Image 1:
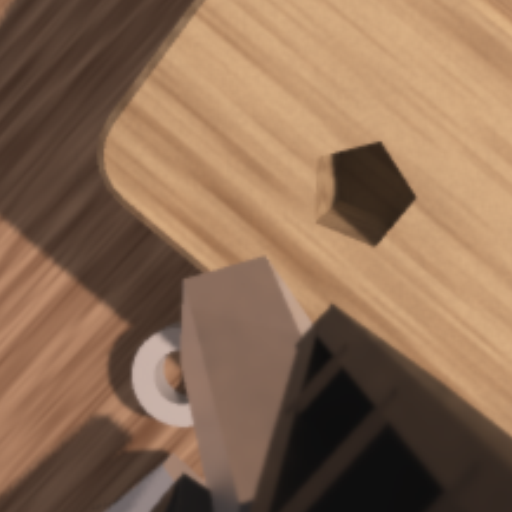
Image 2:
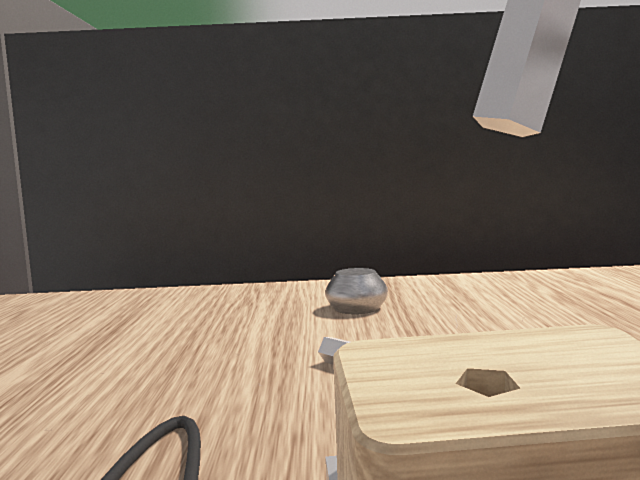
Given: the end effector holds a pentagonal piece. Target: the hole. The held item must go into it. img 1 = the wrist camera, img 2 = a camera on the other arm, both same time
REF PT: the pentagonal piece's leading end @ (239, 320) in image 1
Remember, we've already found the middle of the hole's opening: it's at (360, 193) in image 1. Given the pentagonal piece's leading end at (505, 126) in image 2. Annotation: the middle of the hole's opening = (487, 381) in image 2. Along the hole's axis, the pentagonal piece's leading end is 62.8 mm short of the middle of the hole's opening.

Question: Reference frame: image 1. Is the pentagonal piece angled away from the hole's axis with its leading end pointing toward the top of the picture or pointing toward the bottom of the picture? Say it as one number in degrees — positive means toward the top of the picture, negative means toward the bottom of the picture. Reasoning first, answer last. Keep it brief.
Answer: Leading end at (239, 320)
20 mm back along its center line: (263, 390)
If it were straight, that would be at (187, 371)
The difference has a component of 17.7 px toward the bottom of the picture
At about 10.34 px/mm, that's 17.7 / 10.34 = 1.7 mm
Its tail end leans asin(1.7 / 20) = 5° that way, so its leading end points toward the top of the picture
Answer: 5
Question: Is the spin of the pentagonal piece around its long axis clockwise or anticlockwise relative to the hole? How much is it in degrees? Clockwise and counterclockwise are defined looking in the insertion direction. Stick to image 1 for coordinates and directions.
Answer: 1° clockwise
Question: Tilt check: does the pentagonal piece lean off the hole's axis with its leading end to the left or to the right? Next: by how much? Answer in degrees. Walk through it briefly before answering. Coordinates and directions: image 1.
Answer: Leading end at (239, 320)
20 mm back along its center line: (263, 390)
If it were straight, that would be at (187, 371)
The difference has a component of 72.6 px to the right
At about 10.44 px/mm, that's 72.6 / 10.44 = 7.0 mm
Its tail end leans asin(7.0 / 20) = 20° that way, so its leading end points to the left
Answer: 20° left
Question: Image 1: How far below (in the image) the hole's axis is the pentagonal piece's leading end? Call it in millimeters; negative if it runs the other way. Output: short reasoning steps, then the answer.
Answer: Leading end at (239, 320), hole at (360, 193)
Gap along the axis ≈ 62.8 mm
Pushed straight in, it lands at (346, 217)
Its miss has a component of 24.3 px toward the bottom of the picture
Scale that way ≈ 6.84 px/mm
Offset = 24.3 / 6.84 = 3.6 mm
Answer: 3.6
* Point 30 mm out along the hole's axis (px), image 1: (320, 231)
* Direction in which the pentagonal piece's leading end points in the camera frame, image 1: [-0.14, -0.31, 0.94]
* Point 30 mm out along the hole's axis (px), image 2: (491, 266)
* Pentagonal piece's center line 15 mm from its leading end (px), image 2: (525, 59)
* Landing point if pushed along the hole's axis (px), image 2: (495, 388)
